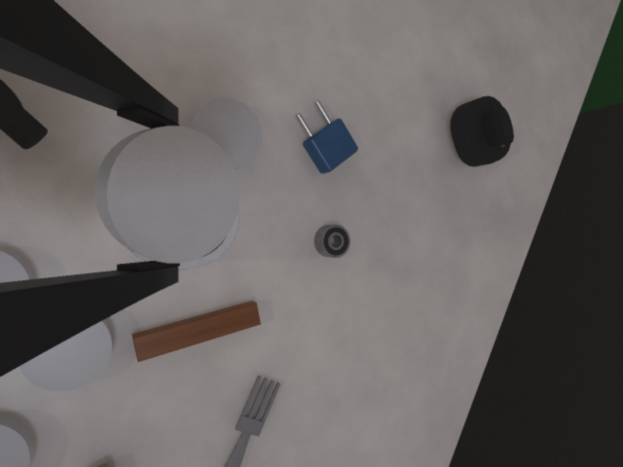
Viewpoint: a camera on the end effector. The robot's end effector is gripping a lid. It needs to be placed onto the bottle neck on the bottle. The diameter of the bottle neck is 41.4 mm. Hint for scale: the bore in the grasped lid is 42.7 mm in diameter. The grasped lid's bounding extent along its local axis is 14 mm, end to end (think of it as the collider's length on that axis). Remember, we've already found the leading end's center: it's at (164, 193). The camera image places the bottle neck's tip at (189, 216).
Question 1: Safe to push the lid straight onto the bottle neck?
No. Swing the lid's tail end 15 deg to the left and 7 deg toward the top of the picture, pivoting on its leading end. Move the lid 10.7 mm to the right and 7.5 mm toward the bottom of the picture. Then slide it straight on.
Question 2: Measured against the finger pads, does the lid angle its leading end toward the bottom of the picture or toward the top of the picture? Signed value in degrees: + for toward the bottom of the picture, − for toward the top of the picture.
-7
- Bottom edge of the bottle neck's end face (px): (189, 266)
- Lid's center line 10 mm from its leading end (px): (175, 195)
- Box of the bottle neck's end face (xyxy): [134, 166, 238, 266]
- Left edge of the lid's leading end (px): (94, 191)
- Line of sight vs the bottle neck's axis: 10 deg
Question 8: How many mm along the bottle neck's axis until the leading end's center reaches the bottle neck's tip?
Hard to tell when looking along the axis: probably 3 to 21 mm. A side view would settle it.
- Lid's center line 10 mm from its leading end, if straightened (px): (167, 191)
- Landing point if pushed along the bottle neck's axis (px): (160, 196)
